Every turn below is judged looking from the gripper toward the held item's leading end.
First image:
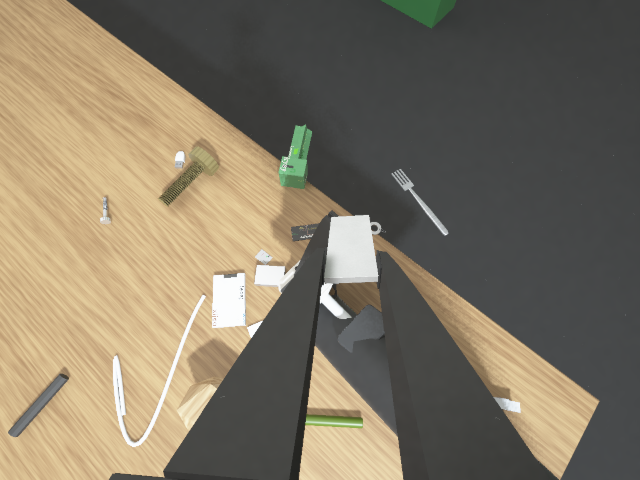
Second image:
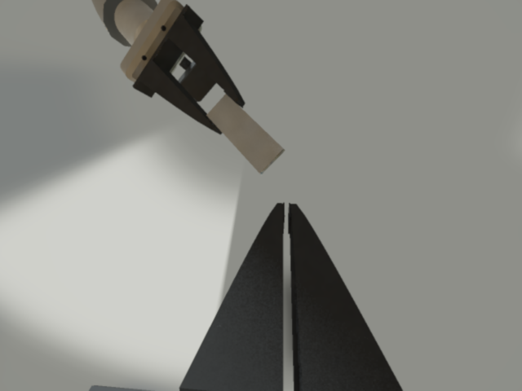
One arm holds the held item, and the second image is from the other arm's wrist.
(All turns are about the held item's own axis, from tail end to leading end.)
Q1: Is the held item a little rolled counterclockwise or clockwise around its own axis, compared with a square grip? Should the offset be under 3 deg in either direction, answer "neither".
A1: counterclockwise
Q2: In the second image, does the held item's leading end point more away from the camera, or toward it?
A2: toward
